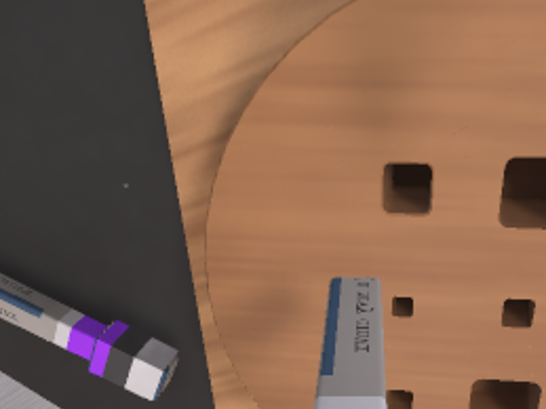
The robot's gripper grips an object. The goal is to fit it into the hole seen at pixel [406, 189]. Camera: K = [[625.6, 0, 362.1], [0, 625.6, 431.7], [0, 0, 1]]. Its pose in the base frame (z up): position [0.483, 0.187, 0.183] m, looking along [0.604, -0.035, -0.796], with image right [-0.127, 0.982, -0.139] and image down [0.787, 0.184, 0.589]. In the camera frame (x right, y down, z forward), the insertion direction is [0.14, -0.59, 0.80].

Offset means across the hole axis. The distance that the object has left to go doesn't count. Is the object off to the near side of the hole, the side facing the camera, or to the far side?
far
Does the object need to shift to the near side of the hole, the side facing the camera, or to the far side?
near
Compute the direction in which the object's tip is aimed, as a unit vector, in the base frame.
[0.03, -0.13, -0.99]
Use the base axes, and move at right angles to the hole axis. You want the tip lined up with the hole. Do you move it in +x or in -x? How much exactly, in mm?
-x, 11.9 mm
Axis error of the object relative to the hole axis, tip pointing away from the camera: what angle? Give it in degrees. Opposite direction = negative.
+3
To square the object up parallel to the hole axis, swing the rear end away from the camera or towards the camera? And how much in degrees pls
Away, 3 degrees
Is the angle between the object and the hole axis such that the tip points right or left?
Left
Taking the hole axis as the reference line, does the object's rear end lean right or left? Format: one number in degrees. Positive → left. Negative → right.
-7
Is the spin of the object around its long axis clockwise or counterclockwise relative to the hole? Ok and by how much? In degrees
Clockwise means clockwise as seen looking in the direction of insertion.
0 degrees
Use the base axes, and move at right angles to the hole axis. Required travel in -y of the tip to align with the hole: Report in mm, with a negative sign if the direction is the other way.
-5.0
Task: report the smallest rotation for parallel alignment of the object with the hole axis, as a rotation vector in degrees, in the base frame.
[7, 1, 0]
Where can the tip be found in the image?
[355, 301]
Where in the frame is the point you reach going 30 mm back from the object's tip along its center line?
[352, 379]
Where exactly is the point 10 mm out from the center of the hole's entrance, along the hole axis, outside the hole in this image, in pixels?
[403, 202]
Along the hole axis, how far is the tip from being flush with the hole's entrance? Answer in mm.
39.6 mm
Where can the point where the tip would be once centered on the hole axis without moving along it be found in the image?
[389, 248]
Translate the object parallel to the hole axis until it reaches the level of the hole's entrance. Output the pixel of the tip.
[378, 234]
